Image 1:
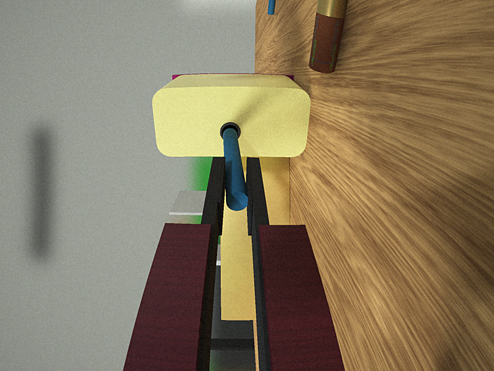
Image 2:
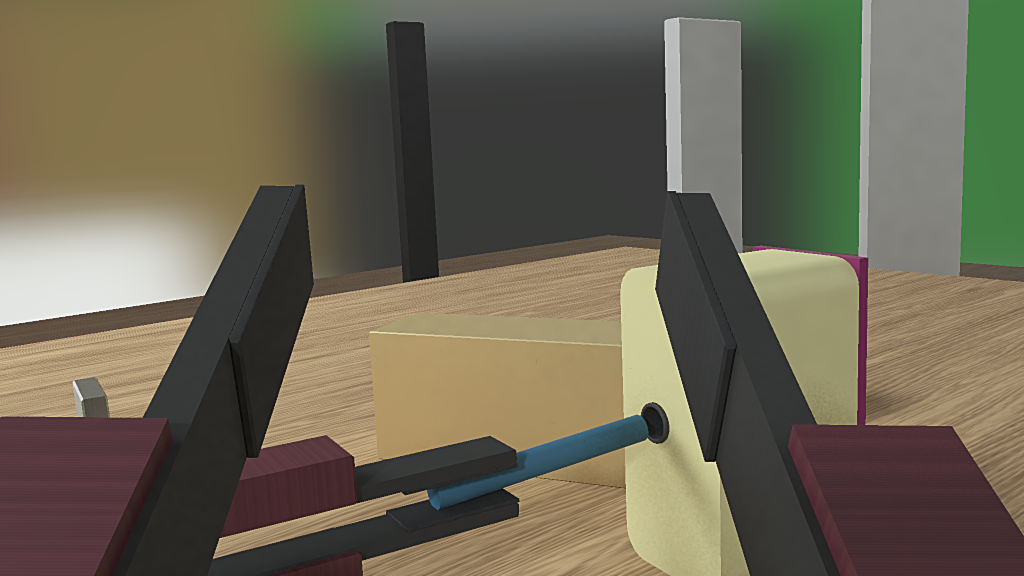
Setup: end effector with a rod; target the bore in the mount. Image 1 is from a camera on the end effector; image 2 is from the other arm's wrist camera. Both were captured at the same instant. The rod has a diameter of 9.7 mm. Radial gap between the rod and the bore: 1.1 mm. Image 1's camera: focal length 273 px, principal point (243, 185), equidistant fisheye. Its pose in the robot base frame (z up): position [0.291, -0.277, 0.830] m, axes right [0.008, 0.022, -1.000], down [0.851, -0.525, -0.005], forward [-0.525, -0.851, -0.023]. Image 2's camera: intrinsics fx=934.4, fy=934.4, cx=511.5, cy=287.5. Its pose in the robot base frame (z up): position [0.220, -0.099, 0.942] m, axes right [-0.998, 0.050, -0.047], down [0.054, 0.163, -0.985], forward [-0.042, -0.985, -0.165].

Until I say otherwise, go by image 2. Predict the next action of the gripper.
Tilt the rod's back end 3 degrees toward the top of the picture, pivoting on its leading end. Then guide it straight in.
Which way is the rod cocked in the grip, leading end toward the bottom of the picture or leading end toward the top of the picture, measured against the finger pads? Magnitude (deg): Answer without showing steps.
Up, 4 degrees
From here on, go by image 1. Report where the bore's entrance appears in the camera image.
(230, 132)
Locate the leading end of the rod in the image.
(230, 134)
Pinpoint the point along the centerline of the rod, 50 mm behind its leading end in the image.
(233, 167)
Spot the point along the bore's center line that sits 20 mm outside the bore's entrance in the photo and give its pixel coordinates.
(229, 143)
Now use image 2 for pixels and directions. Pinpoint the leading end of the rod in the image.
(639, 427)
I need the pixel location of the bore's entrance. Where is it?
(652, 423)
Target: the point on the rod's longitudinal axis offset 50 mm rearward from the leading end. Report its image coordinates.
(520, 466)
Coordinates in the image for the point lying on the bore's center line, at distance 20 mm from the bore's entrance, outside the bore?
(607, 434)
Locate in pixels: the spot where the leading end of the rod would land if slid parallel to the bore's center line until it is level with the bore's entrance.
(654, 424)
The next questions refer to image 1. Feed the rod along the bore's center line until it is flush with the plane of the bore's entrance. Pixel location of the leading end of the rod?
(230, 131)
